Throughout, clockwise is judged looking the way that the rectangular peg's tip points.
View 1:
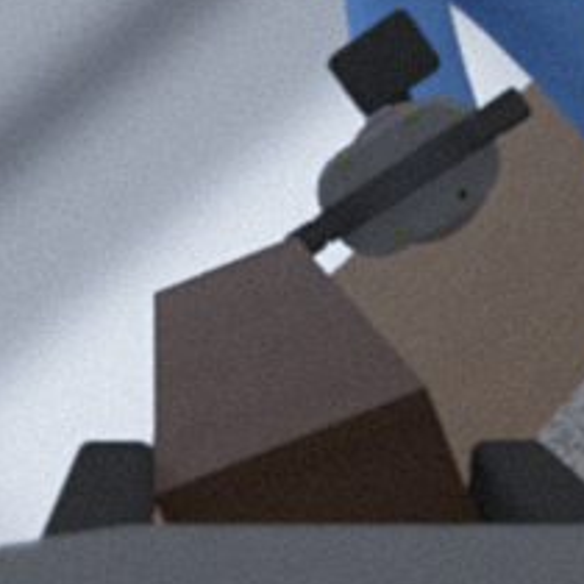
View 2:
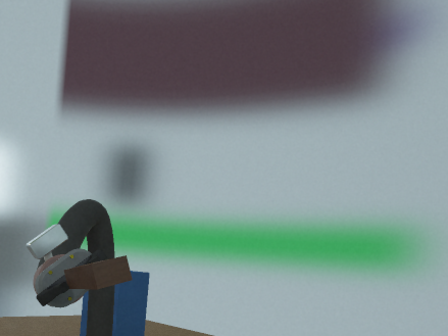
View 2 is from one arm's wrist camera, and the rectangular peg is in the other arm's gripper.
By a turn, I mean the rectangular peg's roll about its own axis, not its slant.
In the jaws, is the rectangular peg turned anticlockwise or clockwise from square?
Anticlockwise
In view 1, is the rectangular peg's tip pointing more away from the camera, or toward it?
Away
